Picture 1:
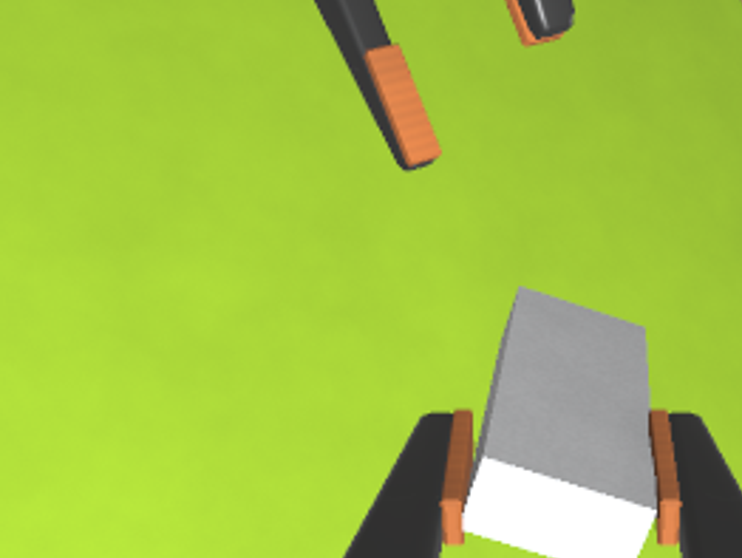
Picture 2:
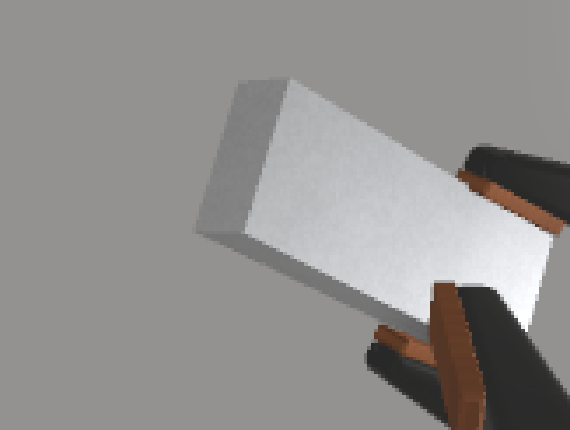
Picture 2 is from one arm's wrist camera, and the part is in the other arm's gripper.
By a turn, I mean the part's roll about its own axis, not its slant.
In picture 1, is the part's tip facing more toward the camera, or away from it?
Away

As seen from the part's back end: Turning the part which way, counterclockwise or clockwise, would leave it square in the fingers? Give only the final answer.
Counterclockwise
